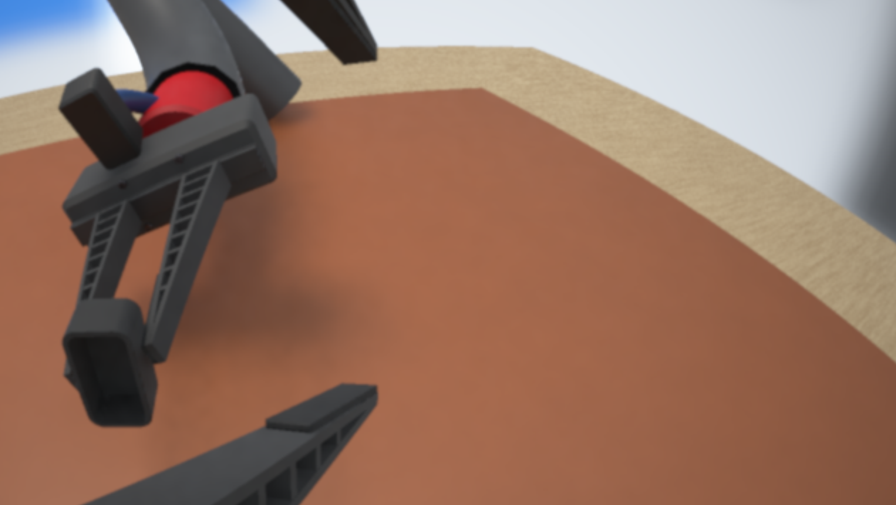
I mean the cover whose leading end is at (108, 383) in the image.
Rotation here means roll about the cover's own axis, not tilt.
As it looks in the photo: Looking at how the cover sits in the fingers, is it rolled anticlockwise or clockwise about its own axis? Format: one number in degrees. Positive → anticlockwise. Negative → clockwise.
-21
